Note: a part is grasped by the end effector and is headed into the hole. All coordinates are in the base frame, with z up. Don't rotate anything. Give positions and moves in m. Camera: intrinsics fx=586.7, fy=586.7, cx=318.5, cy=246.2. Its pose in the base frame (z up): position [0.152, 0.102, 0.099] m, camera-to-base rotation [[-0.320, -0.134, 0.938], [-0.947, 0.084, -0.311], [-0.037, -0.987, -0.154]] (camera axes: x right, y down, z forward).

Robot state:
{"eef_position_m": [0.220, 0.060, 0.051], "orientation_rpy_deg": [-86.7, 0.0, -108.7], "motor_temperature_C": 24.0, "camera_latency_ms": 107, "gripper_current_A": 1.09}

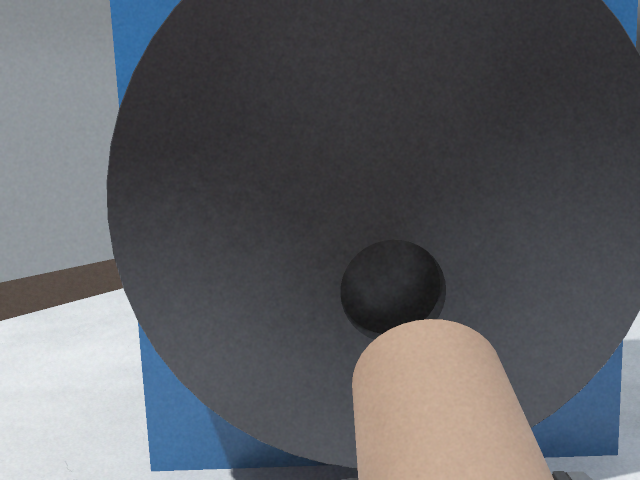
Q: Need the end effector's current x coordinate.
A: 0.220
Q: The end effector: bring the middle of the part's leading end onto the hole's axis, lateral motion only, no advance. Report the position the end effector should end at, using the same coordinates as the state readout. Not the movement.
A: [0.220, 0.060, 0.056]
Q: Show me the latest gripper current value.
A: 1.09 A
